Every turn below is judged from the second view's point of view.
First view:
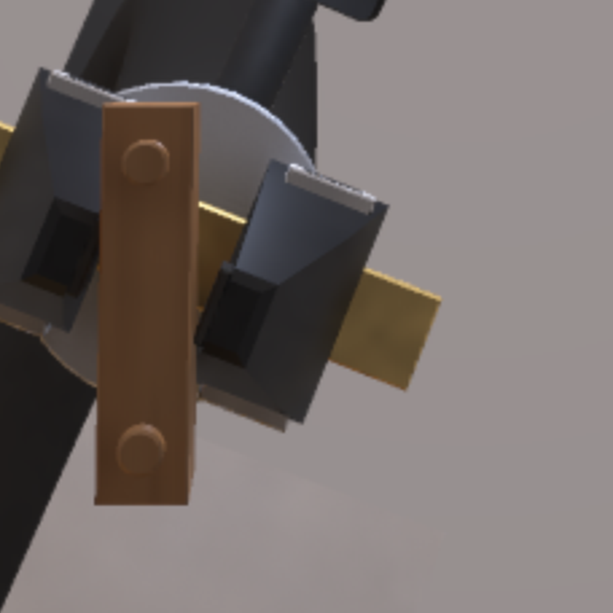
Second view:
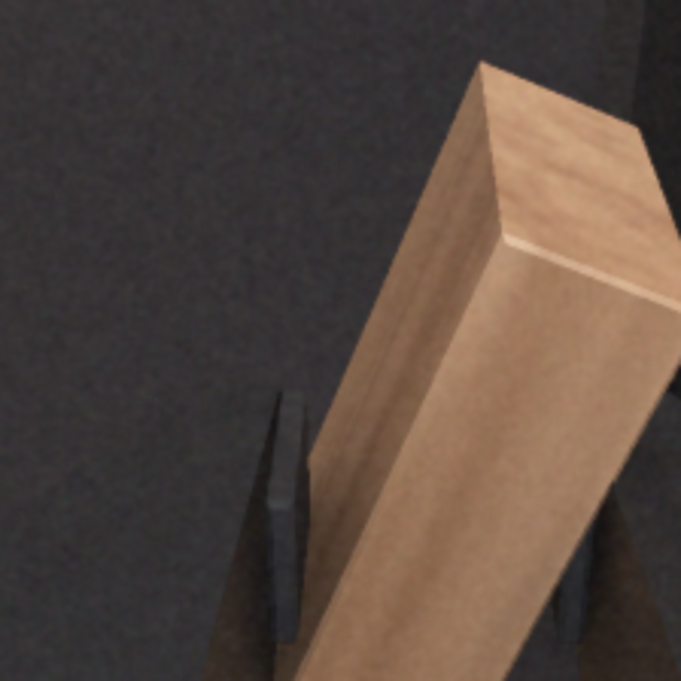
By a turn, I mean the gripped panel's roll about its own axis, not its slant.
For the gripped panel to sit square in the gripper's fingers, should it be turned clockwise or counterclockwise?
counterclockwise
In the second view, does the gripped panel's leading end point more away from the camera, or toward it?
away
